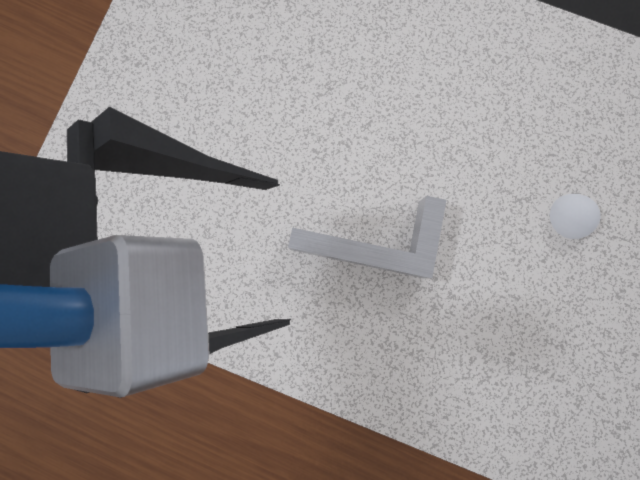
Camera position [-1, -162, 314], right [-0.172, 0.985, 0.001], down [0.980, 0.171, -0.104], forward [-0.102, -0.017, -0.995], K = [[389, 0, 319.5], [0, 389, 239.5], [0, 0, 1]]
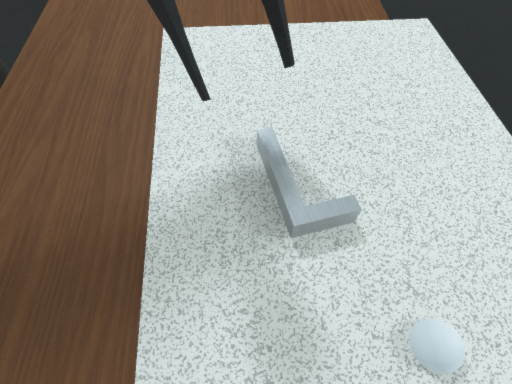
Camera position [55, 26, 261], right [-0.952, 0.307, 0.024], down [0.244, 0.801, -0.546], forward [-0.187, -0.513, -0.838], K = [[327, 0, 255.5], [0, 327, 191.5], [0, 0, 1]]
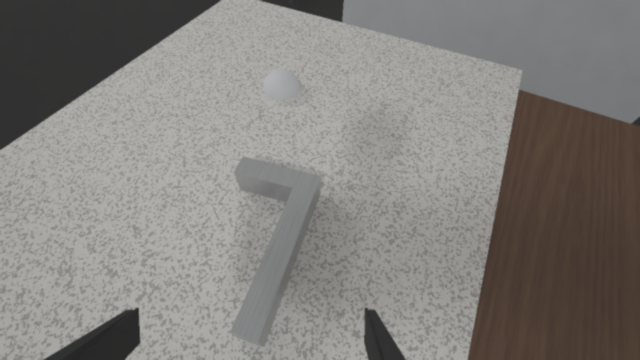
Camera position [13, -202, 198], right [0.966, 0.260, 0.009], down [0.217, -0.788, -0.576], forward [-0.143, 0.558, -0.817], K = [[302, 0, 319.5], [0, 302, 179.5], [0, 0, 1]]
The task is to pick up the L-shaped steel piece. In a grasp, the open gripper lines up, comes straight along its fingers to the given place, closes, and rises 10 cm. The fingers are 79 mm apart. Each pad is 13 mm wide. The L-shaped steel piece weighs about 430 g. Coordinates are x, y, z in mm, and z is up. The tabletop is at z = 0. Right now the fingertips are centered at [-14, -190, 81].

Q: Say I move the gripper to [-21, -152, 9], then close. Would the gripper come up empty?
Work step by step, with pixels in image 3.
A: Open fingertips: [220, 279] and [347, 279]
Their height above the table: 9 mm
Way in: clear.
The fingers overlap it by 24 mm from their tips.
Width at the pads: 19 mm
Once gripped, the pads press on it head-on.
Weight: about 430 g
Center of mass: [279, 226]
The pads can hold that.
Answer: No.

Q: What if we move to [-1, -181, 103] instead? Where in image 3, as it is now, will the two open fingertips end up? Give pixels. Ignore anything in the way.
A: [159, 292] and [420, 292]

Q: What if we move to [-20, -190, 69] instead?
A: [141, 326] and [344, 326]
